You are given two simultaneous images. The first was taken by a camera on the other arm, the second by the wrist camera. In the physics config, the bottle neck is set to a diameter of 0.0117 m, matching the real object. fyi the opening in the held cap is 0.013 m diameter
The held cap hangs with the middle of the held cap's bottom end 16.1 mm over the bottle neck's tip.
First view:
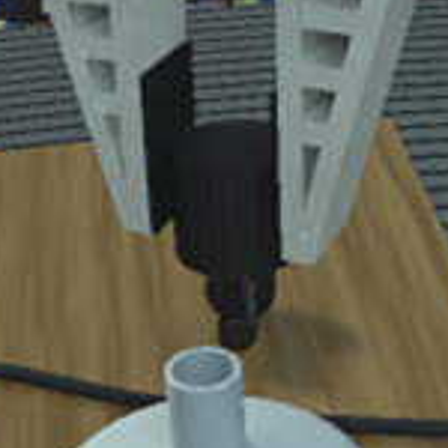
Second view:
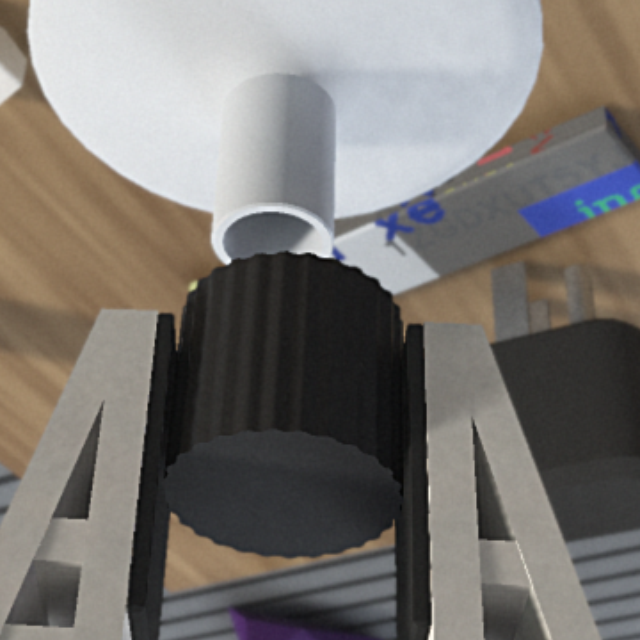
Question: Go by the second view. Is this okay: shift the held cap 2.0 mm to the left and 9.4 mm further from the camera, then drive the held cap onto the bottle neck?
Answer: Not yet. Tilt the held cap's tail end 2° further from the camera, pivoting on its leading end. Then make that move, and push it straight on.
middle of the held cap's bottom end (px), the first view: (237, 248)
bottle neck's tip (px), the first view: (203, 368)
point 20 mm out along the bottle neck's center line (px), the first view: (195, 253)
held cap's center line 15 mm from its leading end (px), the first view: (234, 156)
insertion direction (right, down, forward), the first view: [-0.03, 0.74, 0.68]
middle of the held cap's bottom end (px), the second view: (291, 323)
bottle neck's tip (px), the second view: (272, 243)
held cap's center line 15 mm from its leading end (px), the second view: (283, 476)
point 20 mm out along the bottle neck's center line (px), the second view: (263, 422)
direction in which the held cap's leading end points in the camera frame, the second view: [0.09, -0.76, 0.65]
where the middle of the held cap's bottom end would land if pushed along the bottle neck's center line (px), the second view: (297, 179)
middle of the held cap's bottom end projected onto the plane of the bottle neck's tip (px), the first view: (241, 338)

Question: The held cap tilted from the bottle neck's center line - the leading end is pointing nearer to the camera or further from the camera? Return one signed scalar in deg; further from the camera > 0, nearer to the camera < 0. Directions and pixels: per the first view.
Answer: -2

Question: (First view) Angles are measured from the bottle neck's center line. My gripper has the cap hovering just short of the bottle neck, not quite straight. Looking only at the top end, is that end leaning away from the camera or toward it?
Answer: Away from the camera.
